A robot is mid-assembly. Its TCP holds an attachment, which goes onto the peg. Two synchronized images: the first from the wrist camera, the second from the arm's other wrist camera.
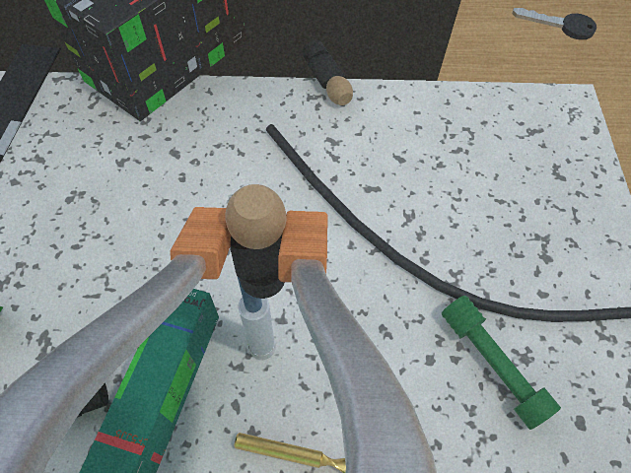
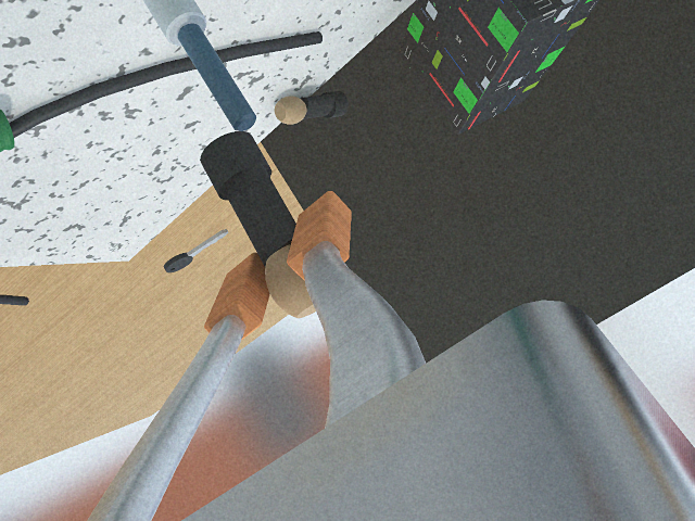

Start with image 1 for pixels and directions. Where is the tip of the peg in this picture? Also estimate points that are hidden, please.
(245, 268)
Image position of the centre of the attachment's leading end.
(262, 277)
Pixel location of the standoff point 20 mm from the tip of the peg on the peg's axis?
(239, 237)
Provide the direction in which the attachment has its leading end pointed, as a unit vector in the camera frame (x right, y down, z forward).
[-0.05, 0.46, 0.89]
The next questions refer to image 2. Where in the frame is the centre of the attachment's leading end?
(226, 149)
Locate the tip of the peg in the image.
(246, 124)
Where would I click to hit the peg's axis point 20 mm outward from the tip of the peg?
(286, 188)
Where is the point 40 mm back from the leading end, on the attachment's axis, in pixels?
(303, 287)
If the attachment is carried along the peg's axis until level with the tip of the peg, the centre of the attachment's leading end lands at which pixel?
(219, 136)
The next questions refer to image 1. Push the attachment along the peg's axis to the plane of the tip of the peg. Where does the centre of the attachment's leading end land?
(263, 282)
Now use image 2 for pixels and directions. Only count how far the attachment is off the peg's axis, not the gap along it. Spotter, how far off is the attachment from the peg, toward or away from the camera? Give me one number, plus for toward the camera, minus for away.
+2.0 mm
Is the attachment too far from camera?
No
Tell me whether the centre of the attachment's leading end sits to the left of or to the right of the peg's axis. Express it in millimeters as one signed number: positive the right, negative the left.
-7.4
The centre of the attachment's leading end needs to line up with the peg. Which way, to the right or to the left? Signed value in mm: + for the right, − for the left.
7.4
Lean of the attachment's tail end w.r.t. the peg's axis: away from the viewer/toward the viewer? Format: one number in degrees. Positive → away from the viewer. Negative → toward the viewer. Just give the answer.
-1
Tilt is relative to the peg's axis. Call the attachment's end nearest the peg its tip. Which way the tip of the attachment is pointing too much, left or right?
It points too much to the right.
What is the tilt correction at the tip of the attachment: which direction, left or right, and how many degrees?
Left, 2°
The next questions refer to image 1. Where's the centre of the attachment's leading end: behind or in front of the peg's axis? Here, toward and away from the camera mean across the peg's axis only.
in front
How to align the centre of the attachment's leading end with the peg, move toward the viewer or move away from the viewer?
away
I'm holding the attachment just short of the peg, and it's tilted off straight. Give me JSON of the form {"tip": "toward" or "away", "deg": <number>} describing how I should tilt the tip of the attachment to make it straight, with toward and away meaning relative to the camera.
{"tip": "toward", "deg": 2}
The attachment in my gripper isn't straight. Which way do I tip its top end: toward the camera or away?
Away from the camera.
